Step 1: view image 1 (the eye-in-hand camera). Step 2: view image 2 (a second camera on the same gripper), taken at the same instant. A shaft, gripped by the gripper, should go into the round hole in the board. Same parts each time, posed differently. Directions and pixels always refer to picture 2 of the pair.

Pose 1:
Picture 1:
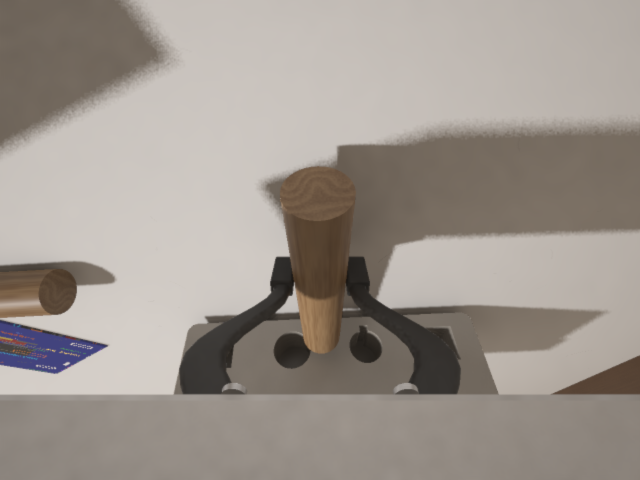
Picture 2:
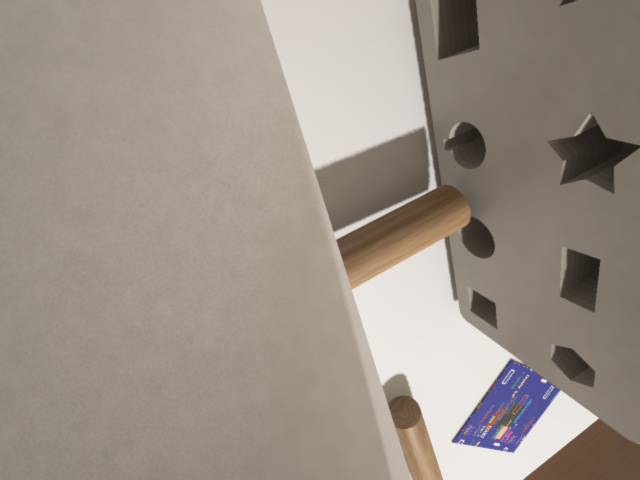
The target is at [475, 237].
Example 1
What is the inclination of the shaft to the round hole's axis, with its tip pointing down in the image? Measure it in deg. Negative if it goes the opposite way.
-2
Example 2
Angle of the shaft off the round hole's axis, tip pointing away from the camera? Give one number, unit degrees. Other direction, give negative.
1
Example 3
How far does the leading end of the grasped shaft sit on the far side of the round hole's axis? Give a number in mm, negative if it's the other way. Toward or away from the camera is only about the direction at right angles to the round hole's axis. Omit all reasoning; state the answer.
-5.2

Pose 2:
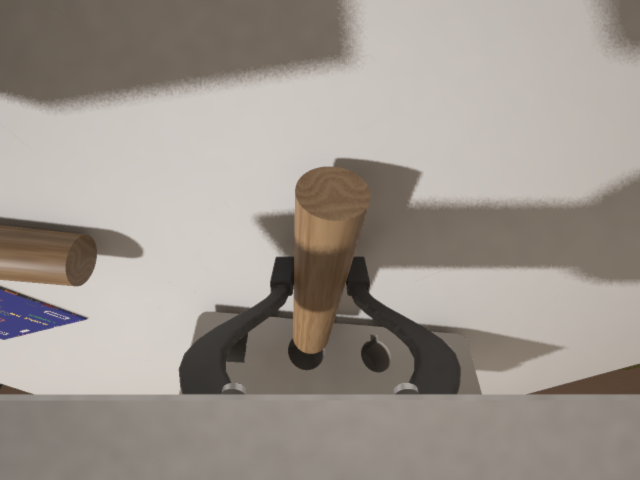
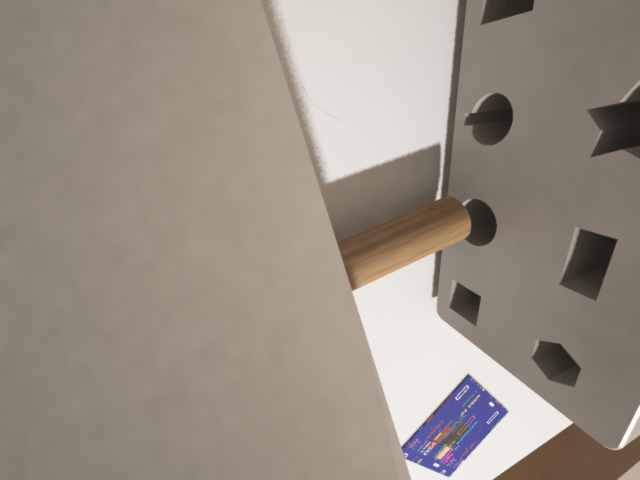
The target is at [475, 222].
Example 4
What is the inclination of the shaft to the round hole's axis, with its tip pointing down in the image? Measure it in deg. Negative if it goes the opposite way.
-8
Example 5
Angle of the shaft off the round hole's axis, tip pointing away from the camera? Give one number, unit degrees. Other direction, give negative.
-5
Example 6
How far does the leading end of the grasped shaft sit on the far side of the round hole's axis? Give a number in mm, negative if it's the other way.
5.1

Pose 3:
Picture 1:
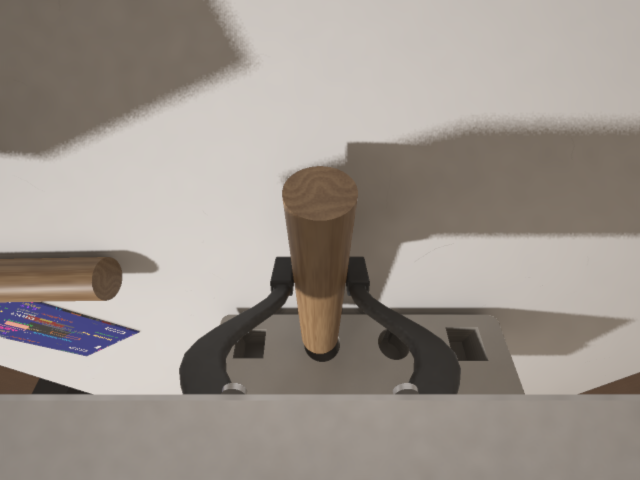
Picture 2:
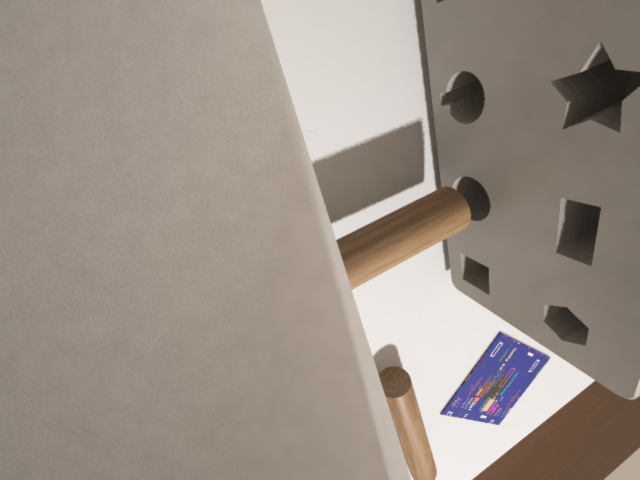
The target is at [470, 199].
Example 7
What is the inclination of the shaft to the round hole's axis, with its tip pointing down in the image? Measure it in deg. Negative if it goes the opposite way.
-1
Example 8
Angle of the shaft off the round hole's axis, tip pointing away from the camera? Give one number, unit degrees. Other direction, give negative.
1
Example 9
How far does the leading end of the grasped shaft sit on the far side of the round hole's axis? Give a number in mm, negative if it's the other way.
2.1

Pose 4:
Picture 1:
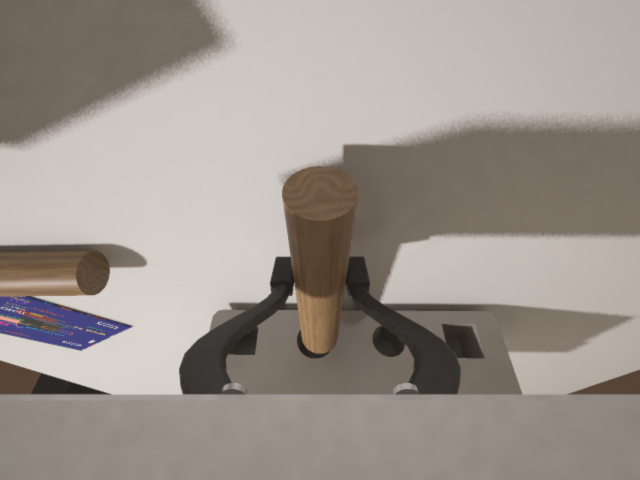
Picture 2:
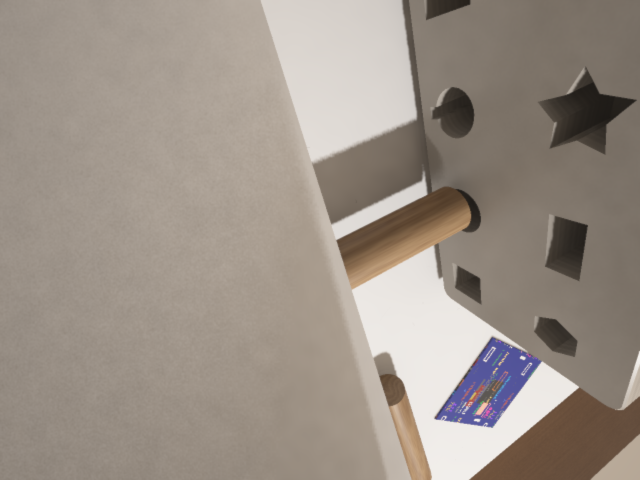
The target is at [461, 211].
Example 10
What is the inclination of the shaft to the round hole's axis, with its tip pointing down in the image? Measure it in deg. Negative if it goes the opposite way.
0
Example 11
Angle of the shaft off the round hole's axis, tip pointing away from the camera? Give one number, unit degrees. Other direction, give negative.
0

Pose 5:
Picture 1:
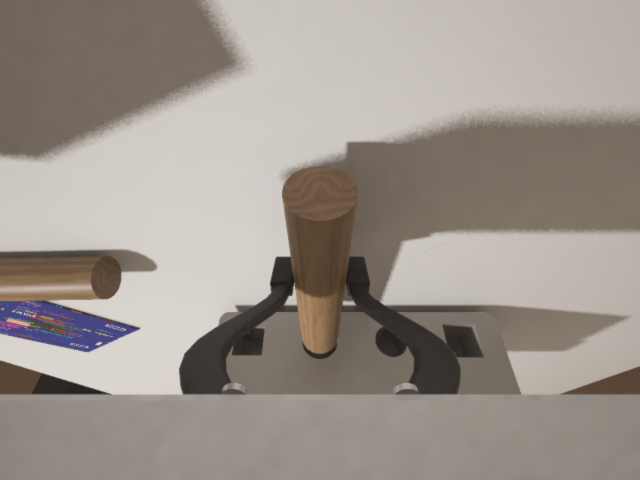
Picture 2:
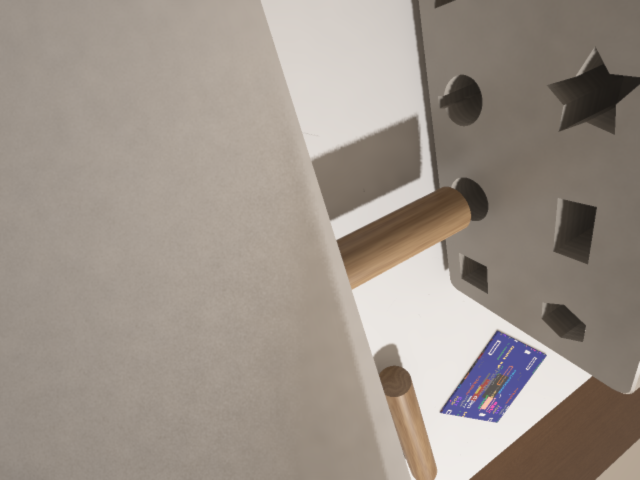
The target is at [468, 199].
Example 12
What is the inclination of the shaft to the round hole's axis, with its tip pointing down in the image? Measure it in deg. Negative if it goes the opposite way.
0
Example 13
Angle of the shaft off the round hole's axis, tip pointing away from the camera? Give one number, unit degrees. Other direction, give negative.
0
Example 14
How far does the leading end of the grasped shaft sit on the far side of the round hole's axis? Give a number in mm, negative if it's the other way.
0.0
